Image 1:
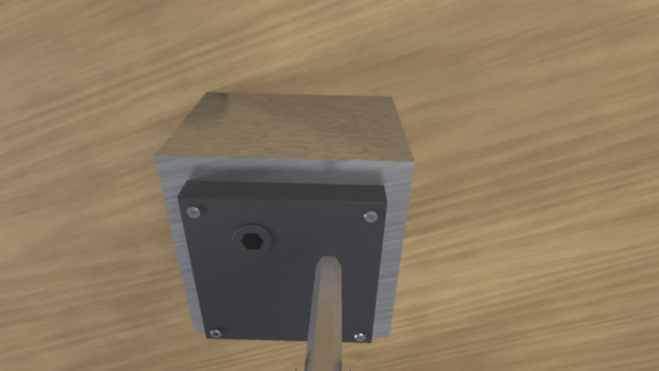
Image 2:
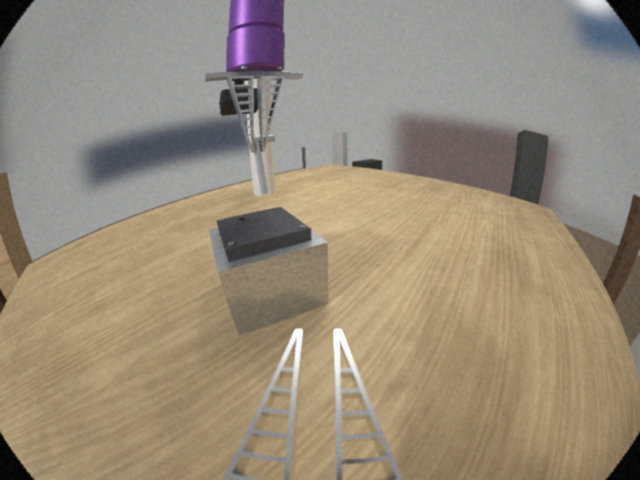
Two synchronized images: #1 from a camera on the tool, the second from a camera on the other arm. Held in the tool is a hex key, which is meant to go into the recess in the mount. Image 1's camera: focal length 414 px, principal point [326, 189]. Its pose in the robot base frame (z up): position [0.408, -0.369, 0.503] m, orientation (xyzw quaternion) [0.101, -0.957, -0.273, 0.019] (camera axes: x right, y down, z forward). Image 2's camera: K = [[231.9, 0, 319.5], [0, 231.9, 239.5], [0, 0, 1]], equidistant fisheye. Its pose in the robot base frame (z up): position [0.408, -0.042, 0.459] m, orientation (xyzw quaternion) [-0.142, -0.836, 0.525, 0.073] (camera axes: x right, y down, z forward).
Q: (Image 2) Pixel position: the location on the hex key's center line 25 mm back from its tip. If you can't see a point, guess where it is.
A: [260, 170]
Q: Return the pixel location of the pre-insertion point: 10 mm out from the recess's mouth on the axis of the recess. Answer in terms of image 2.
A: [240, 209]
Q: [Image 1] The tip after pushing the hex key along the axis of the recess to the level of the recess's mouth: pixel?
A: [329, 229]
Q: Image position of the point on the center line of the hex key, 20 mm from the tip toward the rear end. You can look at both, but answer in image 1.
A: [326, 299]
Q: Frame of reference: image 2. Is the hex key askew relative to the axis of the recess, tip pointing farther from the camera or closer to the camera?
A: closer
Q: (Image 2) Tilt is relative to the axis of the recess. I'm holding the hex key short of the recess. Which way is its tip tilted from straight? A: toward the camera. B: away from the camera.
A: A
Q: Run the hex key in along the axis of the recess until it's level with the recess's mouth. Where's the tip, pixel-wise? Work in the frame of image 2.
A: [266, 211]
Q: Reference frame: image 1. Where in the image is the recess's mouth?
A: [252, 241]
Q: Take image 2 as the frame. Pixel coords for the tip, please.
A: [265, 193]
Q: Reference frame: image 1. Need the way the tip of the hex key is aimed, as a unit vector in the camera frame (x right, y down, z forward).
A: [0.03, -0.29, 0.96]
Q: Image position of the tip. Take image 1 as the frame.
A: [328, 265]
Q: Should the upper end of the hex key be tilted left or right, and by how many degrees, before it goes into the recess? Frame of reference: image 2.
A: Right, 3.8 degrees
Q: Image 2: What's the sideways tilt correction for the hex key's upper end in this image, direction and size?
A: Right, 3.8°
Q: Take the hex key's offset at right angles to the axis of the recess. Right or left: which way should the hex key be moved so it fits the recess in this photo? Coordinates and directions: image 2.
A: left
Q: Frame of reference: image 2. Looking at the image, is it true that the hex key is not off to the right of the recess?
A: No
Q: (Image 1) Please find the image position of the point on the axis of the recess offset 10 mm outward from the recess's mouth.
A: [247, 259]
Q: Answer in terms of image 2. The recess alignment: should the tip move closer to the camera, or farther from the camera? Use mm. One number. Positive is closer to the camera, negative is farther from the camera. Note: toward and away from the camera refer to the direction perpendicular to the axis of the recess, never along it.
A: 12.4
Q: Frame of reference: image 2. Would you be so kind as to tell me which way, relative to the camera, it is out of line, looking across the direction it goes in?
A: Away from the camera
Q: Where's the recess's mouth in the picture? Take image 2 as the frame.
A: [242, 218]
